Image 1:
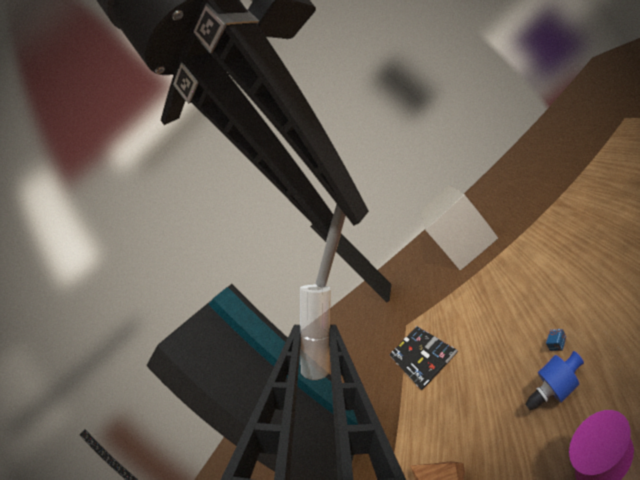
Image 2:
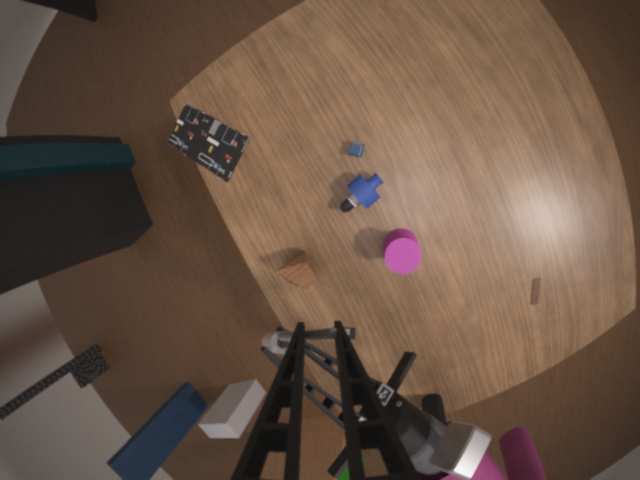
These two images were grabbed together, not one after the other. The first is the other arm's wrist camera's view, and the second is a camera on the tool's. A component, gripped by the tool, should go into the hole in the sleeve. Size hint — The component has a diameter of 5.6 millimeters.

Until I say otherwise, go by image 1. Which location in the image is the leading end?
[320, 285]
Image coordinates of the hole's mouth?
[315, 288]
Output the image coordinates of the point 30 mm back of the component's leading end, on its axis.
[335, 229]
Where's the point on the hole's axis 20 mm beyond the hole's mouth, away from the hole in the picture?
[315, 247]
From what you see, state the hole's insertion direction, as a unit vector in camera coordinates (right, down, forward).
[-0.01, 0.99, 0.11]
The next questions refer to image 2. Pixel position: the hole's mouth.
[282, 342]
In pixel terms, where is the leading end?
[282, 336]
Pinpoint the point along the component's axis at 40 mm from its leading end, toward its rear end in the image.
[322, 334]
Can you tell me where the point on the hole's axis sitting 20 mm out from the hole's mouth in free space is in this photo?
[289, 342]
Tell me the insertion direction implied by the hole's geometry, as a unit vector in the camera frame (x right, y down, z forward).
[-0.30, 0.32, 0.90]
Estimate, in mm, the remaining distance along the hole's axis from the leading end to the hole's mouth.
0.9 mm
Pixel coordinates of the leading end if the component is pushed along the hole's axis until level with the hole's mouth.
[281, 336]
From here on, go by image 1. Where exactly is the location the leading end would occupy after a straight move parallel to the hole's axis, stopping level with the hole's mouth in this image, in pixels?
[320, 286]
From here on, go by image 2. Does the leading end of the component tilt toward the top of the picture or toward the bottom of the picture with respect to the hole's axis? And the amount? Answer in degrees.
Down, 1 degree
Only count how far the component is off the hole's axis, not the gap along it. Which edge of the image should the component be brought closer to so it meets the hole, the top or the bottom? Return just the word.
bottom
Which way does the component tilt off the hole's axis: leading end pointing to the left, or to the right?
Left
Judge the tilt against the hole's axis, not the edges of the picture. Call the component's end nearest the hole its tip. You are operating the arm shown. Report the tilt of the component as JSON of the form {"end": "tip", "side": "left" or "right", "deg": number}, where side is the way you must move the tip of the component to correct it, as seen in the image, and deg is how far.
{"end": "tip", "side": "right", "deg": 20}
